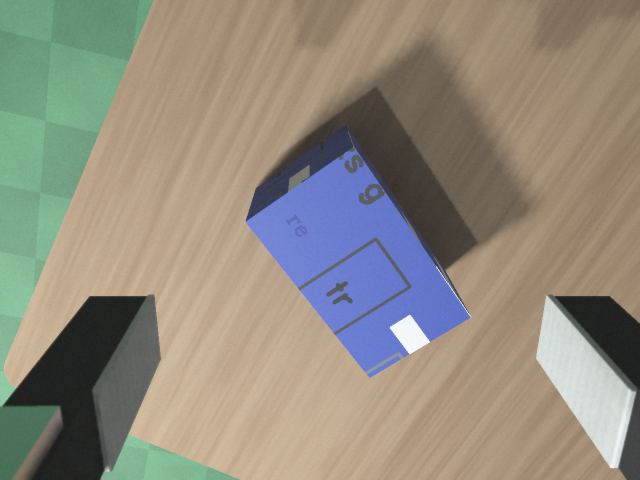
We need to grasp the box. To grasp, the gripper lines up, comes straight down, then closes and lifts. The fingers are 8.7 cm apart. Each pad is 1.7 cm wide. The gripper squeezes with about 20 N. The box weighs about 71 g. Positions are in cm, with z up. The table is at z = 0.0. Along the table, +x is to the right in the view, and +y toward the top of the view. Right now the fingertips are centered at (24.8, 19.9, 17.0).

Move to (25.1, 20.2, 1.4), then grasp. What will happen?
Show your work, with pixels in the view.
Open fingertips: (241, 160) and (424, 161)
Their height above the table: 1.4 cm
Way in: clear.
The fingers overlap it by 3.9 cm from their tips.
They meet a corner or a slope.
That's too steep for friction to hold.
Answer: It slips out as the fingers close.

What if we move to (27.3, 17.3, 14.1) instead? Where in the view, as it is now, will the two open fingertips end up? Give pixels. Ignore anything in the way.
(278, 358) and (575, 357)

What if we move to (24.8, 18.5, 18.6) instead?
(145, 425) and (560, 423)

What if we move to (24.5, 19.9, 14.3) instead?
(167, 278) and (489, 278)

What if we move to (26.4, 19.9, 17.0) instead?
(225, 326) and (606, 325)
